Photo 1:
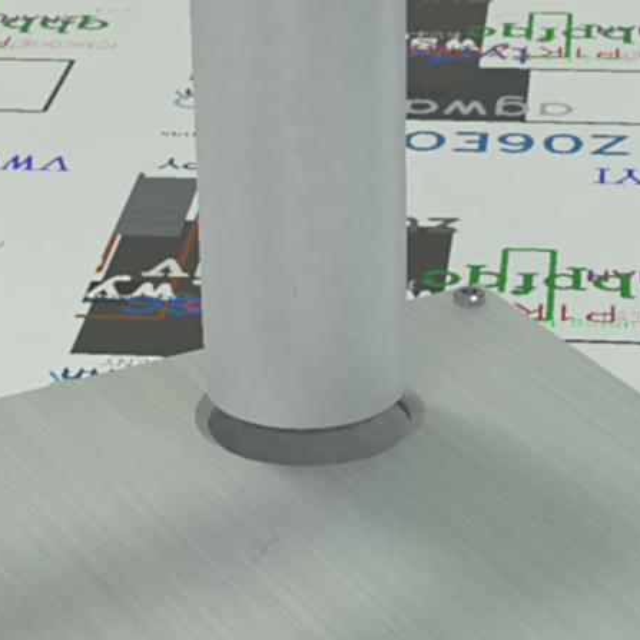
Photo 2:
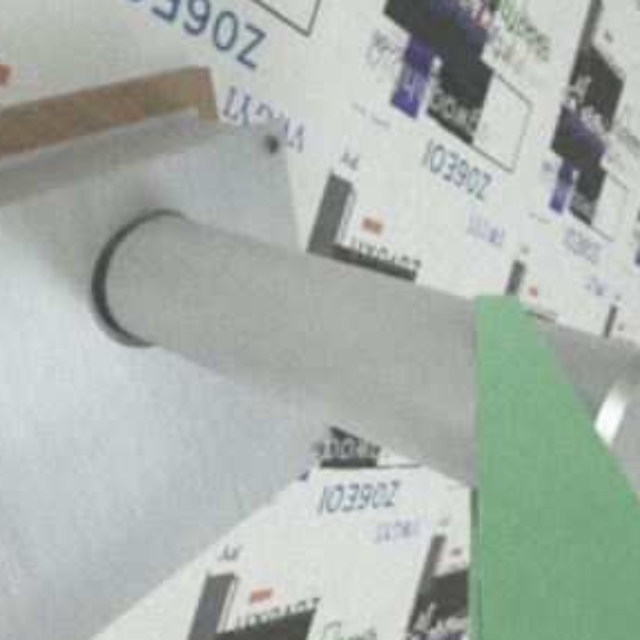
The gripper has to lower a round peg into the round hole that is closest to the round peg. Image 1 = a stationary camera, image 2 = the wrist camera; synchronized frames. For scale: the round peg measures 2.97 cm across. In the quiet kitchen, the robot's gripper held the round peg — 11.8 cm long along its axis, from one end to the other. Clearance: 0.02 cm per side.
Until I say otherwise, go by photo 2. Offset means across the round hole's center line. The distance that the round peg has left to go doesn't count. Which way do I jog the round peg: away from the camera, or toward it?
away

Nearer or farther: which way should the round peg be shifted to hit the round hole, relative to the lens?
Farther

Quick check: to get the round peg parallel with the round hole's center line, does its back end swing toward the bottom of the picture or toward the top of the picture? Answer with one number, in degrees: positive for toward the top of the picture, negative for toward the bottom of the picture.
0
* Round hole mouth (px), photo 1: [309, 411]
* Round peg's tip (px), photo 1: [306, 394]
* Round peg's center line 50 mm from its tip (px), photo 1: [299, 72]
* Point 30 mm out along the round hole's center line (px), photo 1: [305, 224]
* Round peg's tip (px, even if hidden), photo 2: [160, 276]
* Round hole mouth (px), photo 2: [155, 279]
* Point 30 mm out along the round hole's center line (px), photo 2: [237, 309]
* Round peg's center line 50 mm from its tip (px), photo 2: [310, 331]
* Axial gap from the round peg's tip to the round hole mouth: 2 mm
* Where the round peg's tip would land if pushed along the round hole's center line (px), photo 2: [154, 274]
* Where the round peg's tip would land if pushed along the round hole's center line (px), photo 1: [306, 408]
